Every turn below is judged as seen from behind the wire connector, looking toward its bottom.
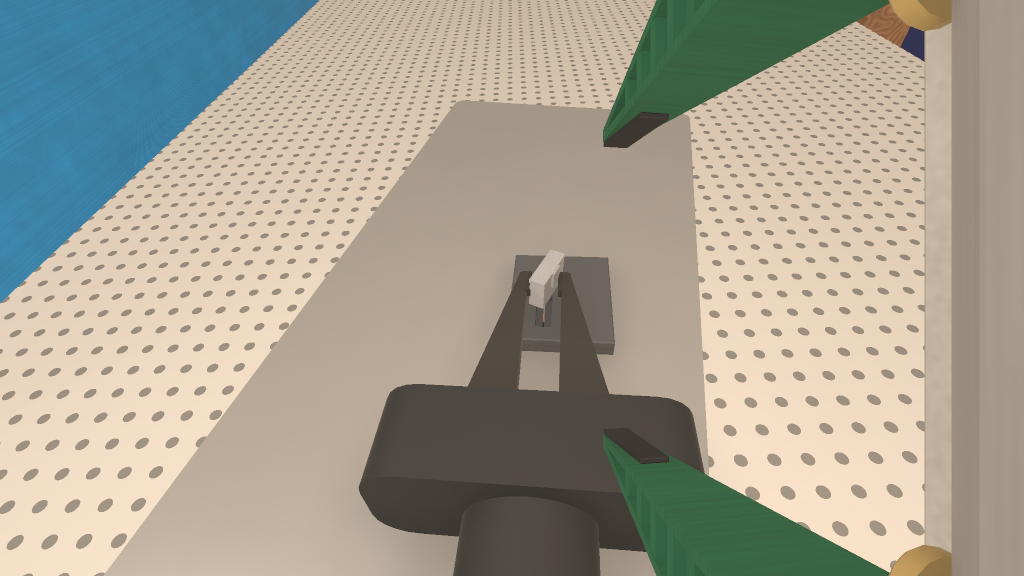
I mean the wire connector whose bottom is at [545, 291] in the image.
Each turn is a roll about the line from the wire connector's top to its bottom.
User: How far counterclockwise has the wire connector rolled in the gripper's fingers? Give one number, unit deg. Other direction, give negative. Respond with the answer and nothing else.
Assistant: -22

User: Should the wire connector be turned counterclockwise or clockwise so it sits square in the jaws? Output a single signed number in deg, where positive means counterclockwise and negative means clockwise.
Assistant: 22
